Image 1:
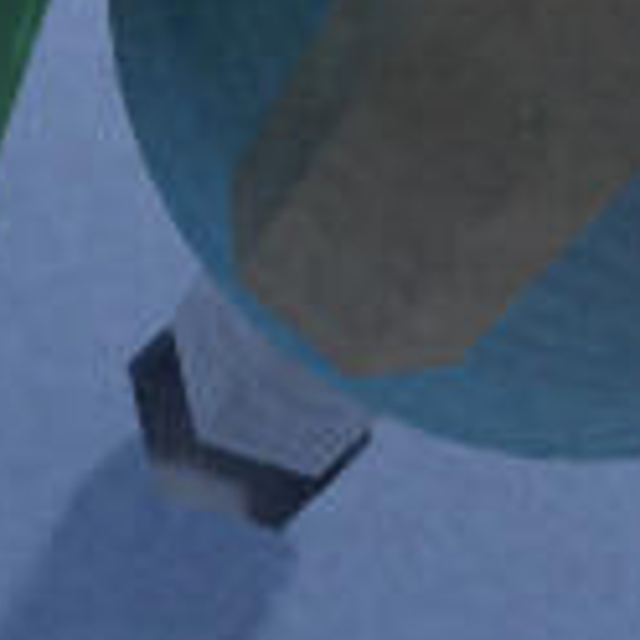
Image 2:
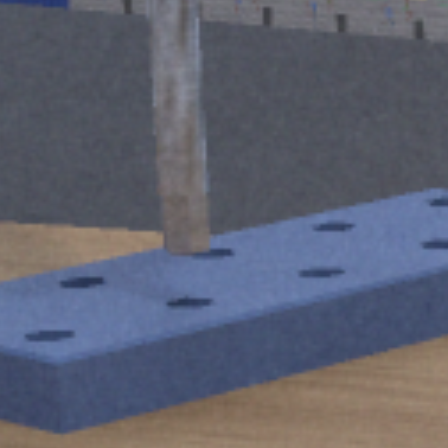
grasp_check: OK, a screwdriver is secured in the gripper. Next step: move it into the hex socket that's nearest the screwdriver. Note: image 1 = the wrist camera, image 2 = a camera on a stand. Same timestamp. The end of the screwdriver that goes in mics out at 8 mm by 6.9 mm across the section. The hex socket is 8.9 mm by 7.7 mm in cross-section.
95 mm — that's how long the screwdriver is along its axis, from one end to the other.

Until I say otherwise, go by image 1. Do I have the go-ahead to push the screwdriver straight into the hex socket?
Yes. It's lined up and straight, so guide it straight in.
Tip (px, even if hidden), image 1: (284, 358)
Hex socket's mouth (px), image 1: (250, 402)
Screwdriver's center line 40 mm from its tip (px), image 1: (508, 69)
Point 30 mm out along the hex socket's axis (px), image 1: (390, 222)
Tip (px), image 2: (187, 252)
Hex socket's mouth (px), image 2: (190, 302)
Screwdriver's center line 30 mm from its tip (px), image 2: (176, 70)
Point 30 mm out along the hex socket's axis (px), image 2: (179, 122)
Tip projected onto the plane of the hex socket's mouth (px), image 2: (190, 302)
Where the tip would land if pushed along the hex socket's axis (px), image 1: (250, 402)

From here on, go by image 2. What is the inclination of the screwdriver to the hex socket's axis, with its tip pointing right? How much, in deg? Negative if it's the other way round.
0.0
